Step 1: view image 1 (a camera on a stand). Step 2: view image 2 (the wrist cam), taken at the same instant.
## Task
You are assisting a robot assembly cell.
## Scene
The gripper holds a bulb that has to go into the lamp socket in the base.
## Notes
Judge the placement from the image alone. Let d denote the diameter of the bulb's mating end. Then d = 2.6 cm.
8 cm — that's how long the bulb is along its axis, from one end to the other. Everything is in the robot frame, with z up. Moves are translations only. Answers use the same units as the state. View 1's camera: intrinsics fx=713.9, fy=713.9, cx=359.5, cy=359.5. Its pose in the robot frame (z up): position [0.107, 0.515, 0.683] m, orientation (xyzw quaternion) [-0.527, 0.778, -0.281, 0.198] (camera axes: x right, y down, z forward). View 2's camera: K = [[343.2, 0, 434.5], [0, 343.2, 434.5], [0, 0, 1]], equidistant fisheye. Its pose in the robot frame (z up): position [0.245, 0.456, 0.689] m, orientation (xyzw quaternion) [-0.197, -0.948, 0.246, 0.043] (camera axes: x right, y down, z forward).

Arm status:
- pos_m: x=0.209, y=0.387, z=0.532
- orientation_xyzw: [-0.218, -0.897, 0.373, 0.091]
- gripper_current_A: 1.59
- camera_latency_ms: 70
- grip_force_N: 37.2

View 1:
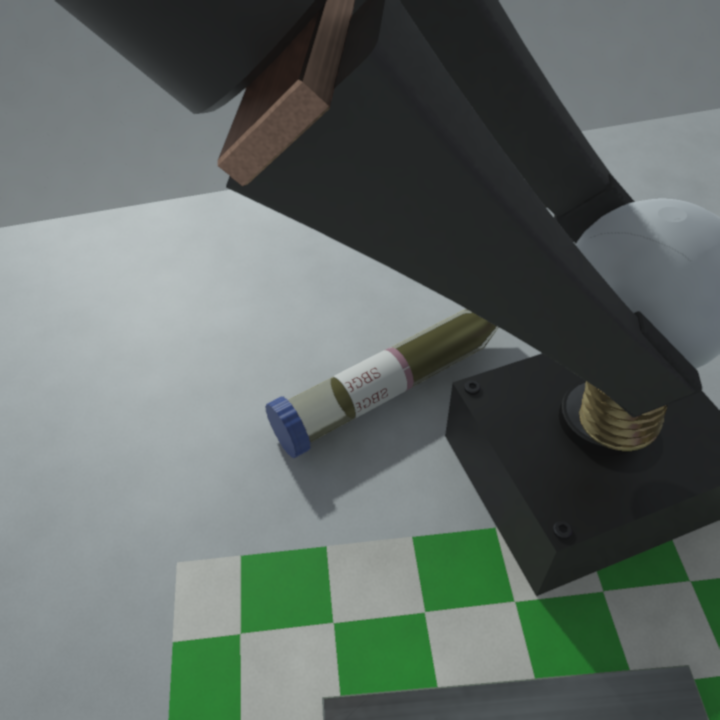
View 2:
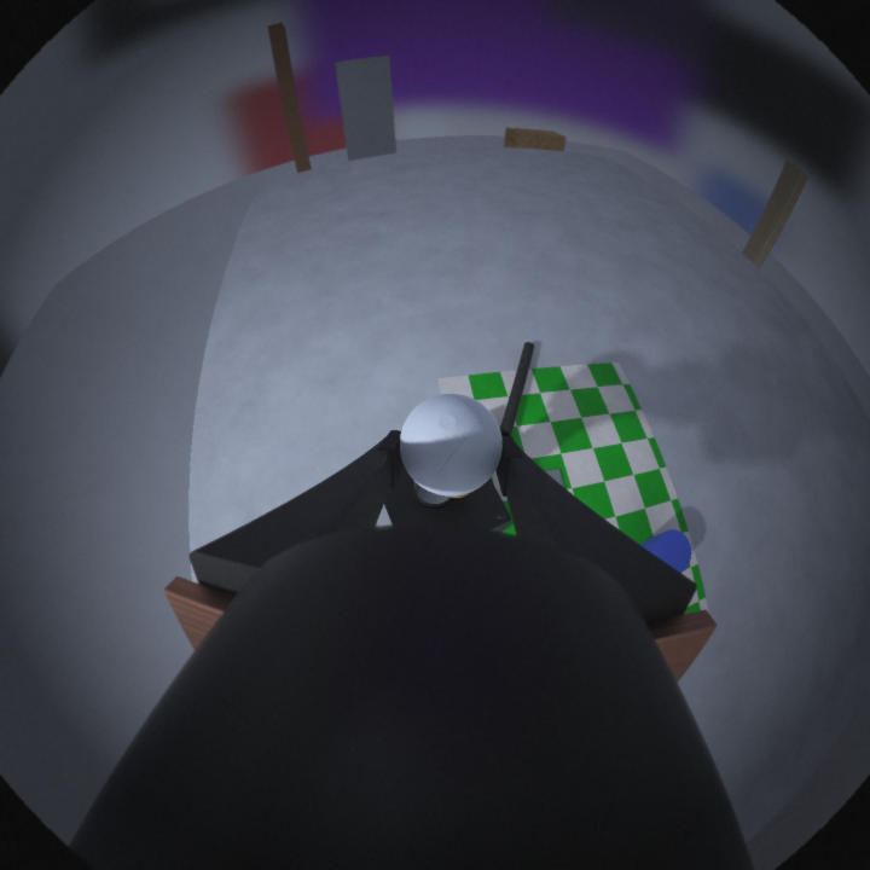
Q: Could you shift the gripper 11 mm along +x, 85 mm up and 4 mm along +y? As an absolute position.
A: x=0.220, y=0.391, z=0.617

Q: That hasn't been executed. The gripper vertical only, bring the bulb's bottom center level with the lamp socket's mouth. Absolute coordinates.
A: x=0.209, y=0.387, z=0.519
